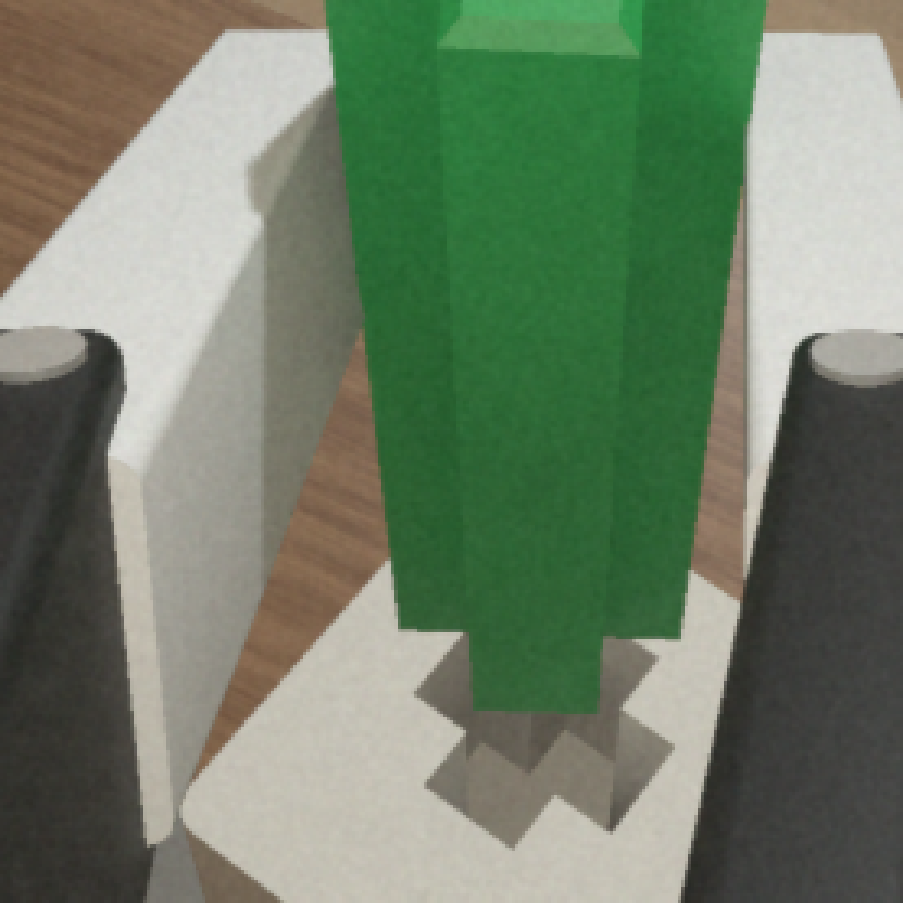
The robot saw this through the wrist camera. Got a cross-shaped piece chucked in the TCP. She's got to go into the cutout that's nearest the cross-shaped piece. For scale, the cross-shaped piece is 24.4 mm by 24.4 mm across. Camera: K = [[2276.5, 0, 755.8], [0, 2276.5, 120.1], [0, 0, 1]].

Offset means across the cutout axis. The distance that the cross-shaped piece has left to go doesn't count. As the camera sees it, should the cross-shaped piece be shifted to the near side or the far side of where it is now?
the far side

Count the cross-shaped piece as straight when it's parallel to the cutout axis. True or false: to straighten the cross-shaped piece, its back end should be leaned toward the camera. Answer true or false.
false

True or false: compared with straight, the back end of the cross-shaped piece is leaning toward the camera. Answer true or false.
true

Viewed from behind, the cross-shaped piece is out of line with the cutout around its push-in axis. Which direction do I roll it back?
Clockwise

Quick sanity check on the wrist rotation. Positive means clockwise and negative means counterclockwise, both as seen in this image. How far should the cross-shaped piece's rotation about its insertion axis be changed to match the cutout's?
34°
